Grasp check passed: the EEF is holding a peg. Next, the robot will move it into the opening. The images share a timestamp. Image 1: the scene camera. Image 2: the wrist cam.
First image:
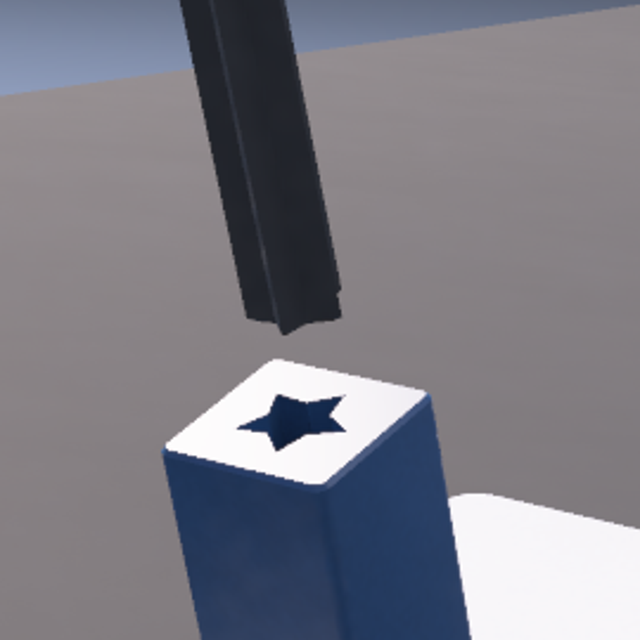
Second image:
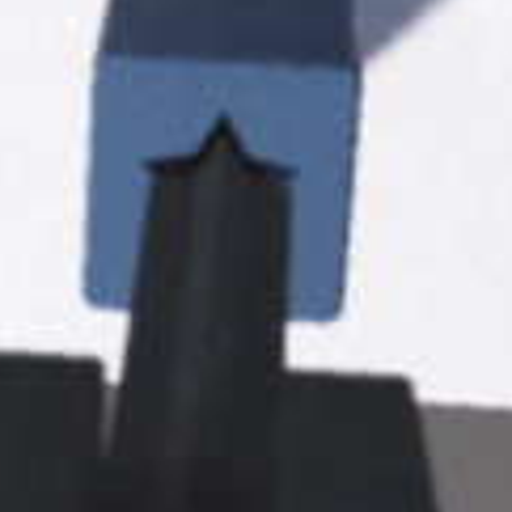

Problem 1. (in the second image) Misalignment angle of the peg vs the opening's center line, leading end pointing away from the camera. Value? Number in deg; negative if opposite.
-2

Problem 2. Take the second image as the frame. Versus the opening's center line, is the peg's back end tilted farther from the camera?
yes

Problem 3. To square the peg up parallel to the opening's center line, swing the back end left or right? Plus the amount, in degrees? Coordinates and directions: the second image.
right, 1°

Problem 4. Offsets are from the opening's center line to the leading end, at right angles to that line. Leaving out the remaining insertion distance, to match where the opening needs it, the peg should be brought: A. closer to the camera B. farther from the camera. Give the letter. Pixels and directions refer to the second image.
B
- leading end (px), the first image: [300, 315]
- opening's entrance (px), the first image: [295, 419]
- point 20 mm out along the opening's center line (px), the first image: [250, 179]
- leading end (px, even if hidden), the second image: [220, 203]
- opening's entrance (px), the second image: [219, 190]
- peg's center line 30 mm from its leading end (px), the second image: [196, 443]
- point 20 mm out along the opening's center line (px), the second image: [210, 317]
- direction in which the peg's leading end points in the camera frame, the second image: [0.12, -0.42, 0.90]
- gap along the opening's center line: 9.4 mm
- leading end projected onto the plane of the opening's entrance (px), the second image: [223, 149]
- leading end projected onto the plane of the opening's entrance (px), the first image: [320, 426]
